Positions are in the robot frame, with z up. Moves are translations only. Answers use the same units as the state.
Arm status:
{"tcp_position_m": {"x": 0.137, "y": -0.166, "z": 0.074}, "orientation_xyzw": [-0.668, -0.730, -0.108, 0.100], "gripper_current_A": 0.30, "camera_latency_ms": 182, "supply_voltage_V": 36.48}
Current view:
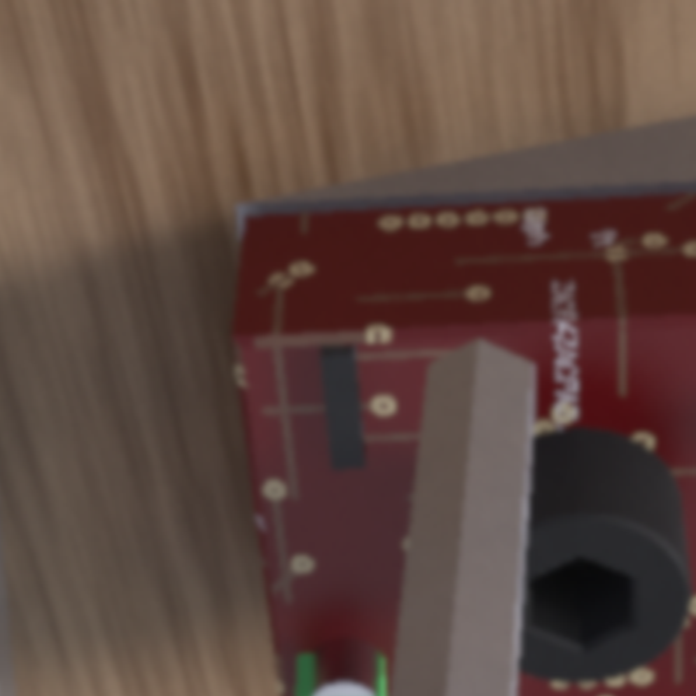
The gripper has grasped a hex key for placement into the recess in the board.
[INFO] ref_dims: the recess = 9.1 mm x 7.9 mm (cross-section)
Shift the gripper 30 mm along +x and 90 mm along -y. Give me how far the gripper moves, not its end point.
{"x": 0.030, "y": -0.090, "z": 0.000}
